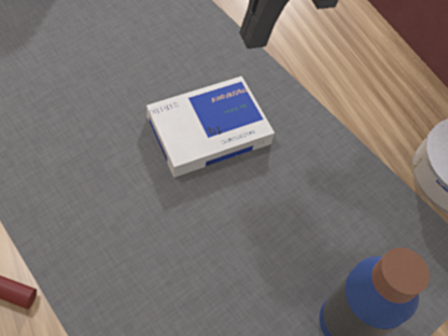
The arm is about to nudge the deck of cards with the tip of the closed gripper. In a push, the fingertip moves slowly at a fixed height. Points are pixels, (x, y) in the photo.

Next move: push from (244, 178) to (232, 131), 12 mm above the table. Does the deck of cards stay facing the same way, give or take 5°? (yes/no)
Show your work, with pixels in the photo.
In the photo, it goes mostly up.
The center of mass is at (209, 124).
The push's line passes right of the center of mass.
Pushing up, right of the center of mass, turns it counterclockwise.
Answer: no
